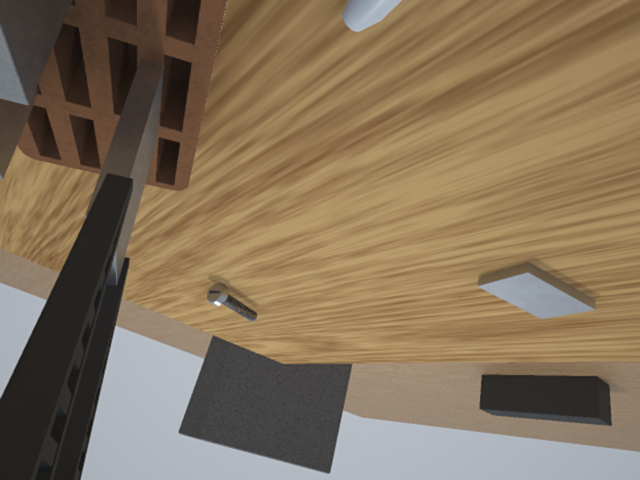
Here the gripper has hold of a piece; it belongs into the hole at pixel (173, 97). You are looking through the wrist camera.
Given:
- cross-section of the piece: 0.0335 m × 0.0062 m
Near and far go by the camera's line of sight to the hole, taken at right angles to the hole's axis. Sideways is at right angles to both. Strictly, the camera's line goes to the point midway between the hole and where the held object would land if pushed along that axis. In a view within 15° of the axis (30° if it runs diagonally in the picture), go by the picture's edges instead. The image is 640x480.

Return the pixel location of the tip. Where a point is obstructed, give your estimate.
(149, 105)
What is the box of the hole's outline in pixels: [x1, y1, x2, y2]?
[159, 54, 191, 131]
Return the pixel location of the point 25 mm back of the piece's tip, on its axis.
(130, 165)
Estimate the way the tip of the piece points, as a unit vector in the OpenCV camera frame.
[0.00, -0.84, 0.54]
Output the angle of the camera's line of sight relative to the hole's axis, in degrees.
52°
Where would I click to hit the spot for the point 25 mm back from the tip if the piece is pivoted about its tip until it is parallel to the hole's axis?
(130, 173)
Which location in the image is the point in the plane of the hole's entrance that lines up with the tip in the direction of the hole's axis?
(152, 93)
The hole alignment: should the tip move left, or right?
Right
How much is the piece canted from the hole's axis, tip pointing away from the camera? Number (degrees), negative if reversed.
10
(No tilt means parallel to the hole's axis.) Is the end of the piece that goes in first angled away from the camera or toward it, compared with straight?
away
